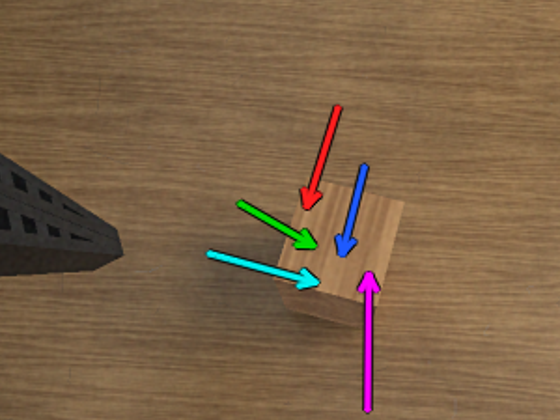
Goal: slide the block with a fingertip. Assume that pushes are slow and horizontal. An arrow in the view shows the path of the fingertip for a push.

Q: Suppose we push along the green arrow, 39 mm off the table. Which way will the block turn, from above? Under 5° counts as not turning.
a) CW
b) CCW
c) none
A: c

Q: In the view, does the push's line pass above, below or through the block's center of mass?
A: Through it

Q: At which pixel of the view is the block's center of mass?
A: (339, 260)

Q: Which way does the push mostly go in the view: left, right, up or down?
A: right

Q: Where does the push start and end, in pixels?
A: From (240, 203) to (313, 245)
